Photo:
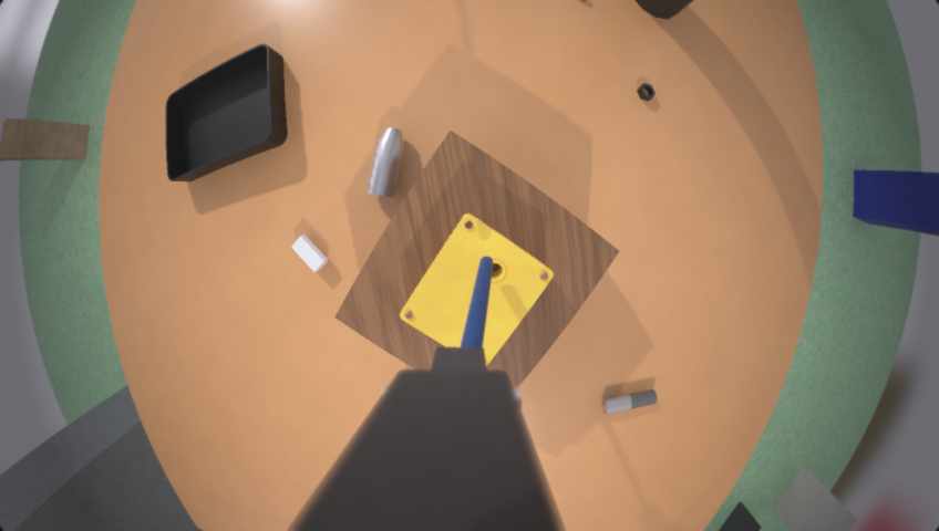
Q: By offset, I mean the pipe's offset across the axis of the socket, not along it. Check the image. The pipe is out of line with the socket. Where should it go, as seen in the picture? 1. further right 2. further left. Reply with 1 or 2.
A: 1
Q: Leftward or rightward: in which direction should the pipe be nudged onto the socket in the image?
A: Rightward
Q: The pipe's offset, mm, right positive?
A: -5.8 mm
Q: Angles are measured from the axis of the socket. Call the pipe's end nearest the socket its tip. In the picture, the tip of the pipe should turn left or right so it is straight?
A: left
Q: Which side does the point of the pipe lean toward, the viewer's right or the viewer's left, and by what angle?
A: The viewer's right, 6°
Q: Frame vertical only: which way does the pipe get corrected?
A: Toward the bottom
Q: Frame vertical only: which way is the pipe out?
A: Toward the top
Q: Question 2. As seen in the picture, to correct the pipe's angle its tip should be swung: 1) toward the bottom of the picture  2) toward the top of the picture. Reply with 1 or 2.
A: 1
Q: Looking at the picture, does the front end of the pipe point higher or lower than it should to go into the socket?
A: higher
